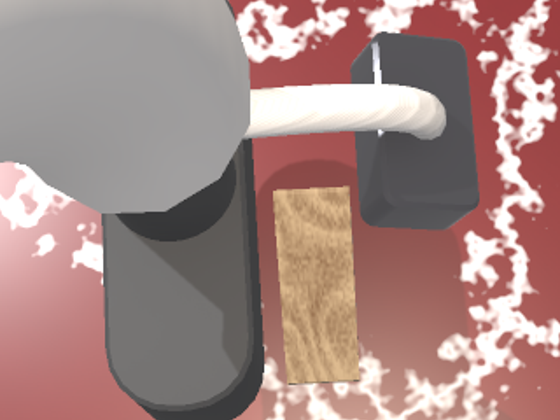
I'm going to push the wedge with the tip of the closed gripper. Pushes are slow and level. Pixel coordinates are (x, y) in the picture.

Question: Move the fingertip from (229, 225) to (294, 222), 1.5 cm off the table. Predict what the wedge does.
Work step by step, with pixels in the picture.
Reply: In the picture, it goes mostly right.
The center of mass is at (317, 269).
The push's line passes above the center of mass.
Pushing right, above the center of mass, turns it clockwise.
Answer: It slides, and turns clockwise by about 10° (seen from above).
